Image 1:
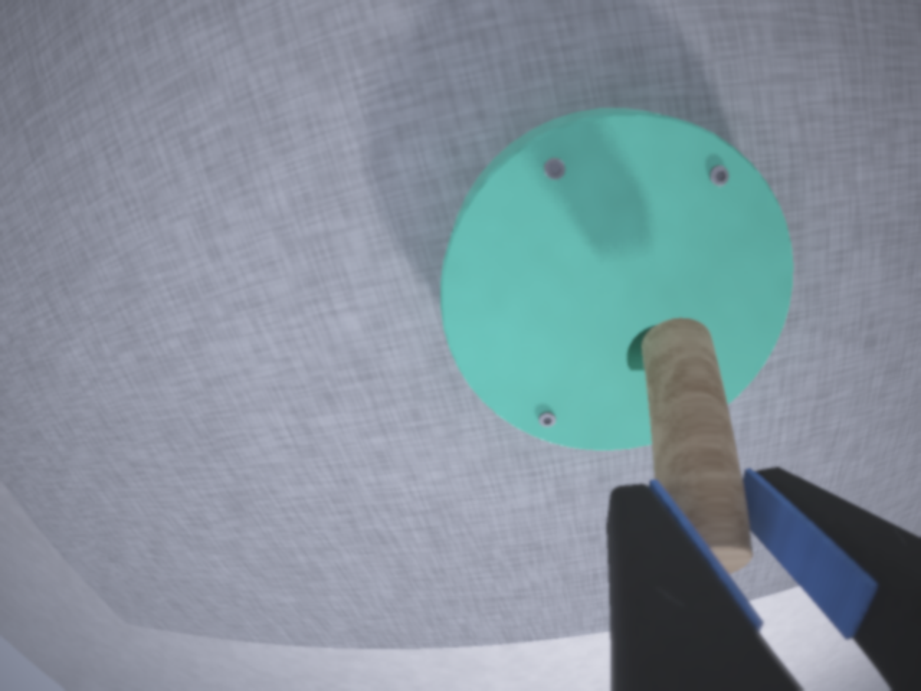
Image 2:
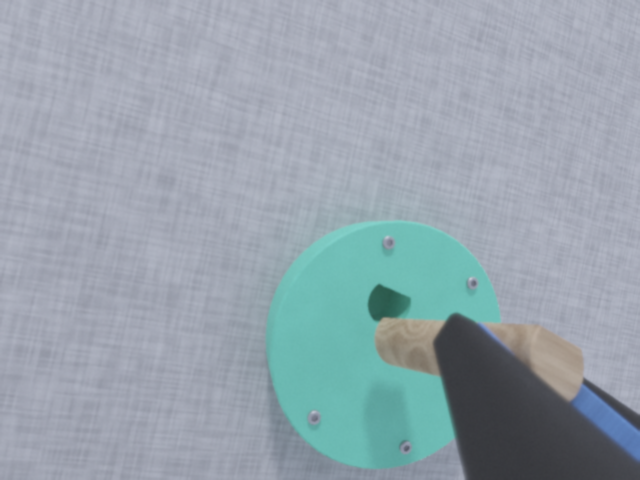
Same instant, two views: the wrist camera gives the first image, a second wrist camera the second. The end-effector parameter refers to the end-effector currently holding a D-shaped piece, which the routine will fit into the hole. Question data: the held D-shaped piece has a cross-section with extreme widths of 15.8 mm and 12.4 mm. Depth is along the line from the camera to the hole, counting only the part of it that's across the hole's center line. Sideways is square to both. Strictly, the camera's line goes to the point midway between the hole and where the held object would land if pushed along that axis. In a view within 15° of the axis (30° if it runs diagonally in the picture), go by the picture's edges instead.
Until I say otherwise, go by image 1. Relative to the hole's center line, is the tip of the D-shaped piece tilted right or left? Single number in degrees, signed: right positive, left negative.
14
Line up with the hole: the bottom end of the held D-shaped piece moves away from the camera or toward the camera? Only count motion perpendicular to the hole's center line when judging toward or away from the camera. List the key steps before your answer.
Image 1: tip at (676, 343), hole at (658, 353)
Image 2: tip at (394, 339), hole at (389, 303)
Let g be the gap along the axis, d the offset away from image 1's camera, and s the offset to the right in image 1
s ≈ 5.0 mm
In image 1 it looks 0.0 mm out along the axis: 0.56 g + 0.82 d - 0.03 s = 0.0
In image 2 it looks 6.0 mm out along the axis: 0.46 g - 0.52 d - 0.72 s = 6.0
Solving: g = 11.9 mm, d = -7.9 mm
Final answer: Away
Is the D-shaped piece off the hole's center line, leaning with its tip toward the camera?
Yes
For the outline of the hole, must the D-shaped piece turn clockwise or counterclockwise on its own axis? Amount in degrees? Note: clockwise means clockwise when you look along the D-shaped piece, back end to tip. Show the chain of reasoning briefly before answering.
Across its tip, its midline runs from (644, 341) to (708, 346)
Matched to the hole, that would run from (644, 341) to (708, 345)
So it's rolled about 2° clockwise
Final answer: Counterclockwise, 2 degrees
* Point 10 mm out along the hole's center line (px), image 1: (669, 375)
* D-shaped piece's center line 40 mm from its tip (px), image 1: (701, 509)
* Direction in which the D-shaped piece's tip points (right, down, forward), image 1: [0.16, -0.70, 0.69]
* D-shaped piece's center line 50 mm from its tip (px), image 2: (558, 360)
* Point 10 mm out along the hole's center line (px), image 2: (403, 309)
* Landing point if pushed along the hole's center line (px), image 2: (379, 328)
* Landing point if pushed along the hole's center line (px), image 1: (662, 319)
